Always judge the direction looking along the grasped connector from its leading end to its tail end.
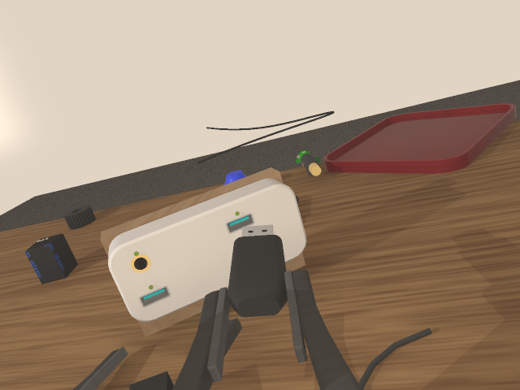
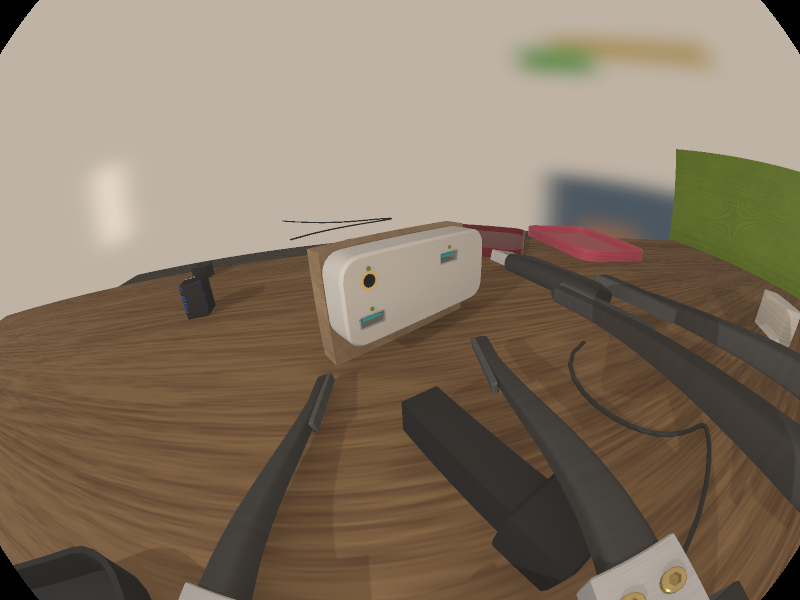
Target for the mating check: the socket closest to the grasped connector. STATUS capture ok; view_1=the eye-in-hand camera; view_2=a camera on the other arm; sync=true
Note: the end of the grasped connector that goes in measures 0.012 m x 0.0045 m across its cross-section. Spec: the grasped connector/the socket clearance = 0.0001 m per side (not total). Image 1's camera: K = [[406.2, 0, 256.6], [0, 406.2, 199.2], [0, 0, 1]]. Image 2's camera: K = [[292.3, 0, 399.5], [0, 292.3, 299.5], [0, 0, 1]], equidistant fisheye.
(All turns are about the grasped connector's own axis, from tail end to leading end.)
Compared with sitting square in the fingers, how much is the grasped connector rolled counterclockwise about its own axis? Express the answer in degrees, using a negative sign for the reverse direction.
12

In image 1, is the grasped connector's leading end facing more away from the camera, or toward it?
Away

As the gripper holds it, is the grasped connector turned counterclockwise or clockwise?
Counterclockwise
